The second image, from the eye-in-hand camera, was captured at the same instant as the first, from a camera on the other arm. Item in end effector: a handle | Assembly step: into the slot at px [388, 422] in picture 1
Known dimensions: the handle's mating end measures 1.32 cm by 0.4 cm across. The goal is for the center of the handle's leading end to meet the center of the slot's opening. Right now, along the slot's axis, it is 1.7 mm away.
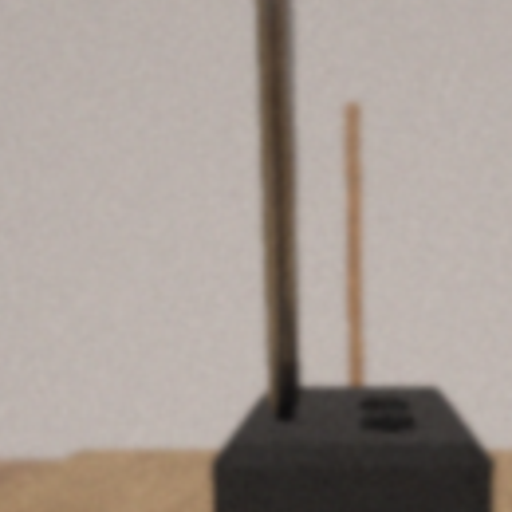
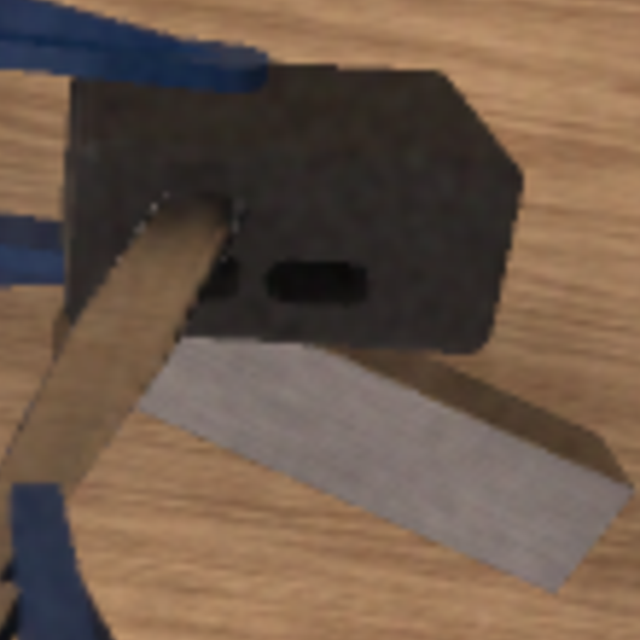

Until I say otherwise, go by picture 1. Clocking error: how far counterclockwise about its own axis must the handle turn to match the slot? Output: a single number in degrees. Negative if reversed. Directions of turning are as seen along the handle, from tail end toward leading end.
-4

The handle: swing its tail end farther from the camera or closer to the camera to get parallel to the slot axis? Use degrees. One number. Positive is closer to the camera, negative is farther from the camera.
-17

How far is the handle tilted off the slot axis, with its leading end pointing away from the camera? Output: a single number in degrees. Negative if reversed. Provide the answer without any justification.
17
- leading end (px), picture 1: (284, 409)
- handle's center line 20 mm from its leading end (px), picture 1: (280, 252)
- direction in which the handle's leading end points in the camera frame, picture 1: [-0.01, 0.88, 0.48]
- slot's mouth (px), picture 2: (192, 275)
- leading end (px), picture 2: (207, 200)
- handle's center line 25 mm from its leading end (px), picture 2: (169, 261)
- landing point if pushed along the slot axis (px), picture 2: (206, 196)
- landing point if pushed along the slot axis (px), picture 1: (284, 422)

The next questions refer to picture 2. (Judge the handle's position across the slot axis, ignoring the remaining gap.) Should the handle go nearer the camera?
No

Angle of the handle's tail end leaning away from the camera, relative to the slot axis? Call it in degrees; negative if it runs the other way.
-5
